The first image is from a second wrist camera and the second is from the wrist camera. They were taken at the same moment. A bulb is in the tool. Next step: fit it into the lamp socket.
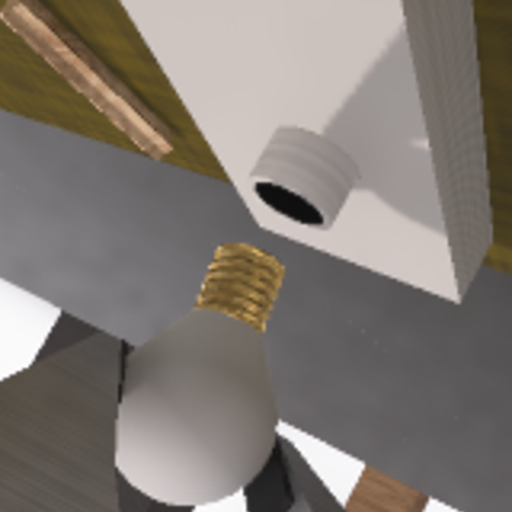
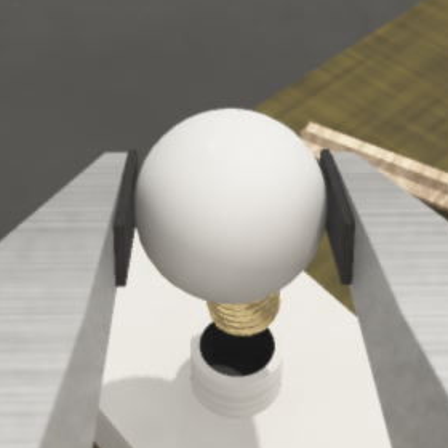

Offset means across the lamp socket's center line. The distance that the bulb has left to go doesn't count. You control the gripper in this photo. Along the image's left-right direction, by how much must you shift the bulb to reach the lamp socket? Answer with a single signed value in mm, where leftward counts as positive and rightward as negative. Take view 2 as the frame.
+1.0 mm
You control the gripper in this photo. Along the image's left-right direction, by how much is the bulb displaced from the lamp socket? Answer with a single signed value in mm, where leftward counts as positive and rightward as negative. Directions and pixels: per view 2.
-1.0 mm
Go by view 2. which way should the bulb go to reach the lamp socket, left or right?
left
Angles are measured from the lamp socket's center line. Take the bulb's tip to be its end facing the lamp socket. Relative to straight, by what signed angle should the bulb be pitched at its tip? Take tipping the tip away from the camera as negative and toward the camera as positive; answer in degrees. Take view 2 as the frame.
+10°
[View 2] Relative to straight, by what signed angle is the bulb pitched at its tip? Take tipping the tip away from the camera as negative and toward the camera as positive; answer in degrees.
-10°
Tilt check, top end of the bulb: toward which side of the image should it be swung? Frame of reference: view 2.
Right
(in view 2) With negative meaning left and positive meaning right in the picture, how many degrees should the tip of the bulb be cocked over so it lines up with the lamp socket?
-5°
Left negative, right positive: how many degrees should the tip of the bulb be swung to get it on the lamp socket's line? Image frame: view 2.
-5°
